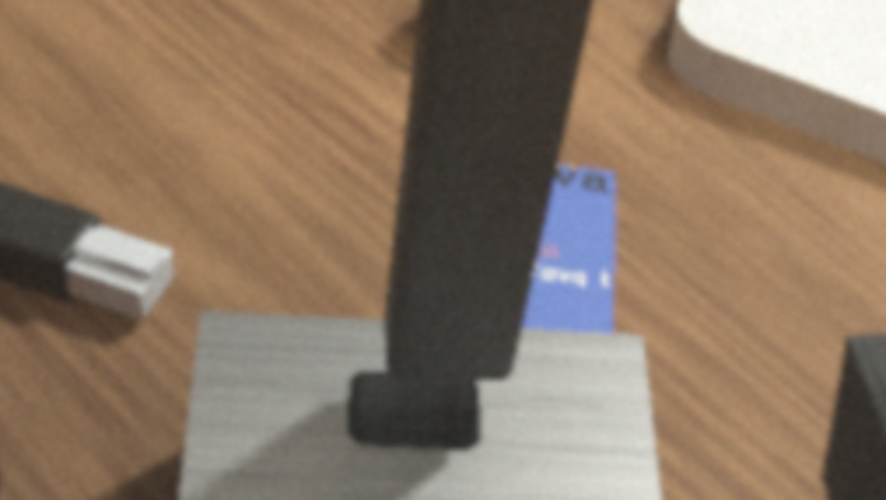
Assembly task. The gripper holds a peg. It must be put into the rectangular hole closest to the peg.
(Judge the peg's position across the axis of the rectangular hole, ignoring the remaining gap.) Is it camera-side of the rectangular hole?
No.

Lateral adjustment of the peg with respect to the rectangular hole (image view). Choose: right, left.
Left

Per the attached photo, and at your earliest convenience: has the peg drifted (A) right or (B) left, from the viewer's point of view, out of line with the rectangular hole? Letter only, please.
A

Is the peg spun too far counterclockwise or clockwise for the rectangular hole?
Counterclockwise

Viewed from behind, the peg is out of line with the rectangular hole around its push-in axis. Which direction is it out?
Counterclockwise

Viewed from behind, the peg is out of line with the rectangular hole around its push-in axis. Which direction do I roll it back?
Clockwise

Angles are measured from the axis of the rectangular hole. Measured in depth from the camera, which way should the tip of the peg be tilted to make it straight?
Toward the camera

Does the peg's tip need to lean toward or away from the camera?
It needs to lean toward the camera.

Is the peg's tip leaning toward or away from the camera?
It's leaning away from the camera.
